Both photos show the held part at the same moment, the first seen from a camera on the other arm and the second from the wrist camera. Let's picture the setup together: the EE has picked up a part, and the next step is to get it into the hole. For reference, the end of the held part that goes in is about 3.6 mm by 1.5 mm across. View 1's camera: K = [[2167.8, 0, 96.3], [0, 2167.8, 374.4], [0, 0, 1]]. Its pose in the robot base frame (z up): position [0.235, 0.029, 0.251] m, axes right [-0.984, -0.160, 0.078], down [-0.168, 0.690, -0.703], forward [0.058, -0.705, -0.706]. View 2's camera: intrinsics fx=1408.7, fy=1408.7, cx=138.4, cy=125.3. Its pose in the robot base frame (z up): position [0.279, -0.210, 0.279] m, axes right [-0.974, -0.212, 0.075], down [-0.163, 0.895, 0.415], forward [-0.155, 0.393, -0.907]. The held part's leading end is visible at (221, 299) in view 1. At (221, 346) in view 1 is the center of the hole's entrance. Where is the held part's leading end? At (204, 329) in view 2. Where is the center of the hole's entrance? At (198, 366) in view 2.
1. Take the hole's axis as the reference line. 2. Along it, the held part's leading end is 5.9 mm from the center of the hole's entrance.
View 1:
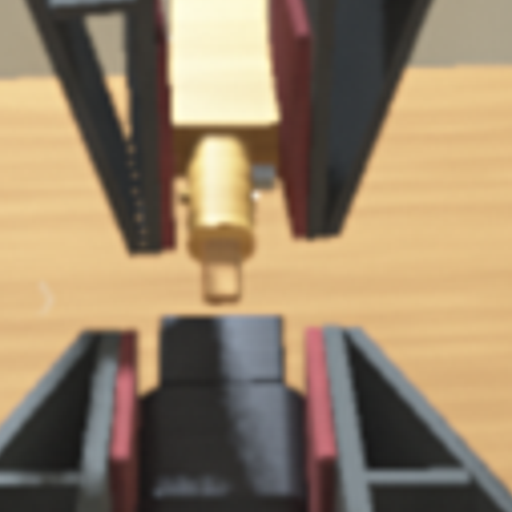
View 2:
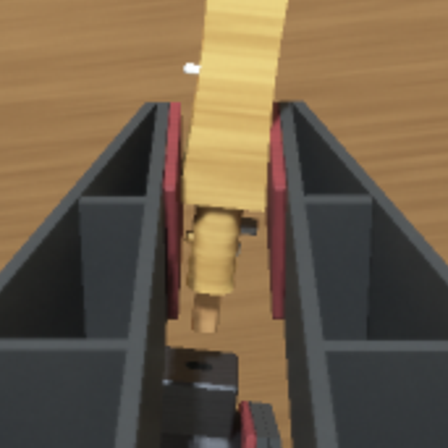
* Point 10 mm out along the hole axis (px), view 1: (220, 268)
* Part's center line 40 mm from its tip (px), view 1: (219, 26)
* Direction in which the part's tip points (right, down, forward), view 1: [-0.03, 0.72, -0.69]
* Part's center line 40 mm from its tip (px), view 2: (239, 52)
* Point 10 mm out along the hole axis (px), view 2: (206, 303)
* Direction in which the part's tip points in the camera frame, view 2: [-0.09, 0.90, 0.43]
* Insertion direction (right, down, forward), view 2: [-0.09, 0.90, 0.43]
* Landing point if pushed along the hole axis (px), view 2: (199, 366)
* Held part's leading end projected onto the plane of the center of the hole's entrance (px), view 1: (222, 346)
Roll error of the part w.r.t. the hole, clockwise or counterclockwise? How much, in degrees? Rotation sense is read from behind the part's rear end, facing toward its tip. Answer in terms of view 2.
Can't tell exactly from this view: somewhere between 21° clockwise and 12° counterclockwise. I'd look again from closer, or from another side.
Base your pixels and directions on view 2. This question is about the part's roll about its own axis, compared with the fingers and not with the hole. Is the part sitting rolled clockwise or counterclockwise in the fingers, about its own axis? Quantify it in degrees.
Can't tell exactly from this view: somewhere between 9° clockwise and 24° counterclockwise. I'd look again from closer, or from another side.
